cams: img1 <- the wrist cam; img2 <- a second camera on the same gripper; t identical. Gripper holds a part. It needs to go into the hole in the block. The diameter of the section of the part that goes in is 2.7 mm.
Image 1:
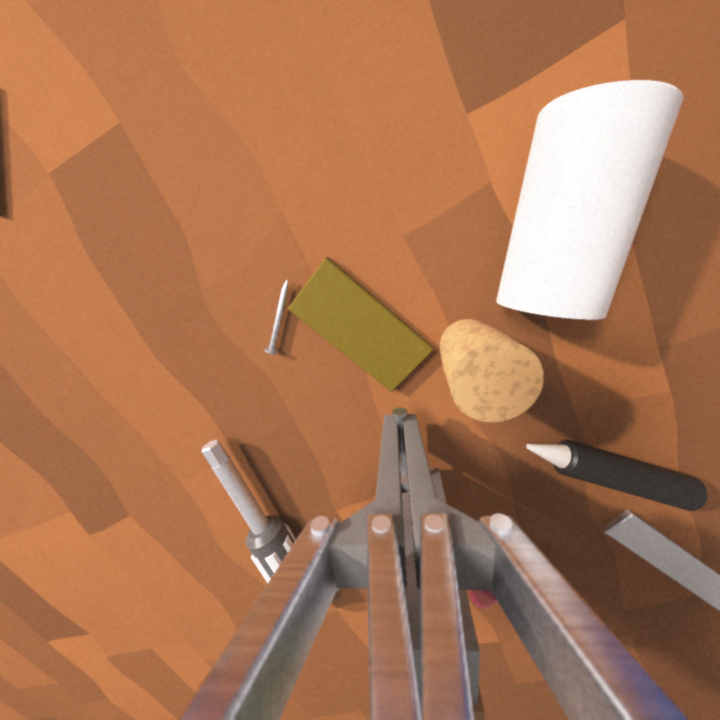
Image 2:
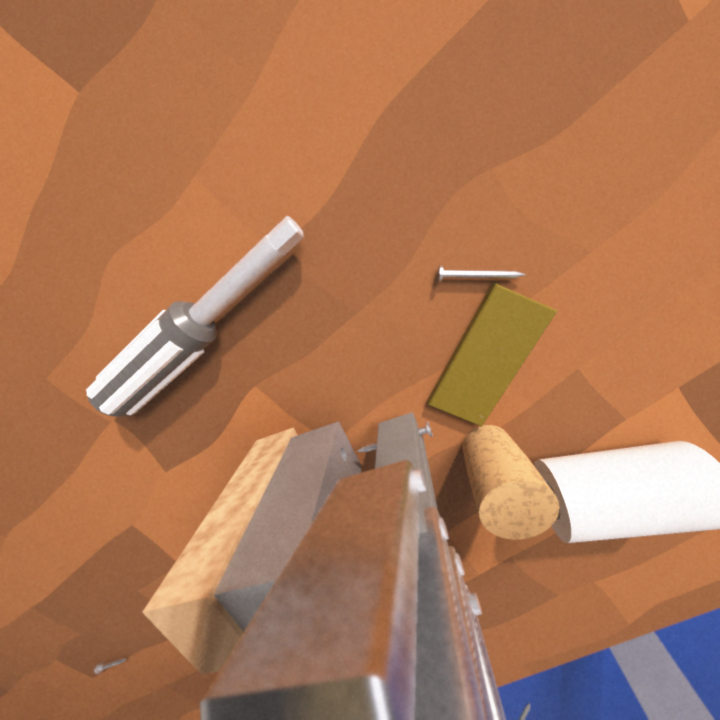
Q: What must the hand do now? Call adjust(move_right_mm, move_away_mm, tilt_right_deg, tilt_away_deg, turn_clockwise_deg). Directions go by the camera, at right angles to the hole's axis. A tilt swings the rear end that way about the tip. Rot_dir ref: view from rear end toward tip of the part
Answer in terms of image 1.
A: adjust(-0.6, -0.1, 0, 0, 0)
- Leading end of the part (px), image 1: (404, 476)
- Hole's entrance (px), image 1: (403, 488)
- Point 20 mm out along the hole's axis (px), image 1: (400, 448)
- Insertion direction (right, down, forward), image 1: [0.11, 0.93, 0.34]
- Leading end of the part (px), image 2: (357, 451)
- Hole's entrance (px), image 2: (343, 454)
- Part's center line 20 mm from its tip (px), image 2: (403, 437)
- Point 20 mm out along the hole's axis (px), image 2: (388, 440)
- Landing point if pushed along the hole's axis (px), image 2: (344, 455)
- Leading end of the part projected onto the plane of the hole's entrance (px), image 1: (405, 487)
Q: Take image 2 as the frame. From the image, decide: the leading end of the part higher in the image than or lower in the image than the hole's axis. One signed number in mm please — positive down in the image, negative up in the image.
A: 0.4
